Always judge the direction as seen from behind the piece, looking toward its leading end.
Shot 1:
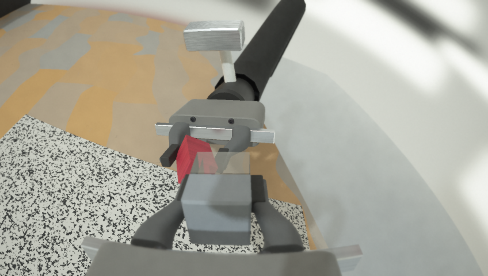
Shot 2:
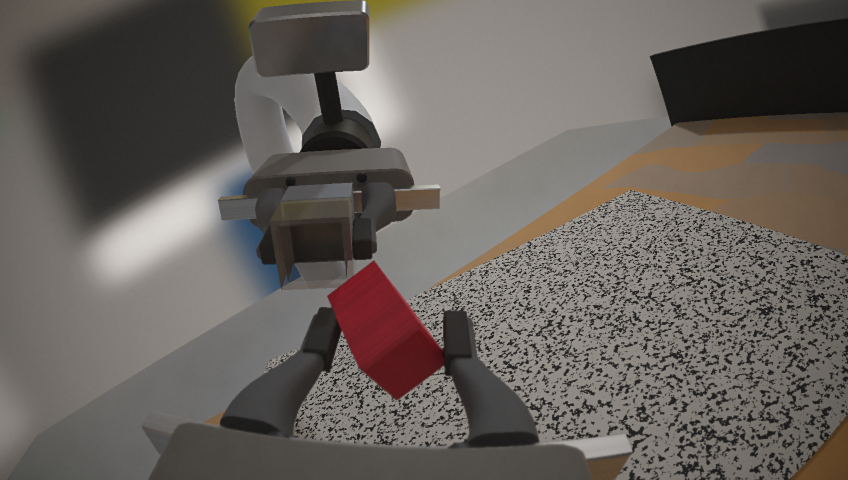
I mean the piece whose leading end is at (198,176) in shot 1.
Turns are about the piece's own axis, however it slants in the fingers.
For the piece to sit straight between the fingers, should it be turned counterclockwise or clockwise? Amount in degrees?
clockwise, 30°
